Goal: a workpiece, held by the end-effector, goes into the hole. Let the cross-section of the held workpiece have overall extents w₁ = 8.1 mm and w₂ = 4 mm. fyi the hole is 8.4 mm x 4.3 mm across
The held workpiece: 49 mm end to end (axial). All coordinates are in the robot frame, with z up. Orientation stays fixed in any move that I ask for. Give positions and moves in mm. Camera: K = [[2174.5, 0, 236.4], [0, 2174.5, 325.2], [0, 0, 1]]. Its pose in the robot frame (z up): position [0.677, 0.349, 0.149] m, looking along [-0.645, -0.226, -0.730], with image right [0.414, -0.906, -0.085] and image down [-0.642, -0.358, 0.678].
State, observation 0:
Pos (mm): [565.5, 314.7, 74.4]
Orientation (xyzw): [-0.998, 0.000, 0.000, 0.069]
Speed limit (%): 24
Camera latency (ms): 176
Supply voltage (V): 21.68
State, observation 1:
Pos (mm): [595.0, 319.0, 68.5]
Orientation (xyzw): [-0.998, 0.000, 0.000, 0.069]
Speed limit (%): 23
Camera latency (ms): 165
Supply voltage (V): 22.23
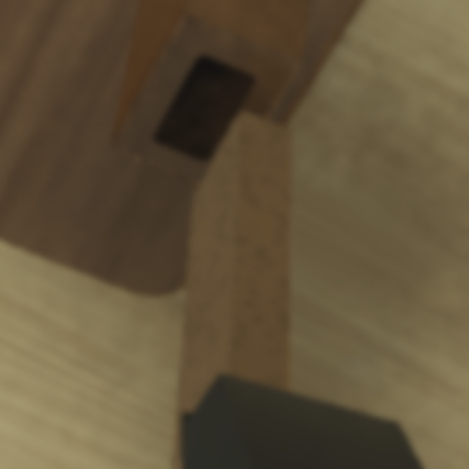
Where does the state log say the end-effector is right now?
[595.0, 319.0, 68.5]
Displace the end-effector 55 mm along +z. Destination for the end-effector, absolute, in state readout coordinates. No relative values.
[595.0, 319.0, 123.5]
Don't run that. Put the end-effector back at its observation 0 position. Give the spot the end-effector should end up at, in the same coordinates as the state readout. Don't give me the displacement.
[565.5, 314.7, 74.4]
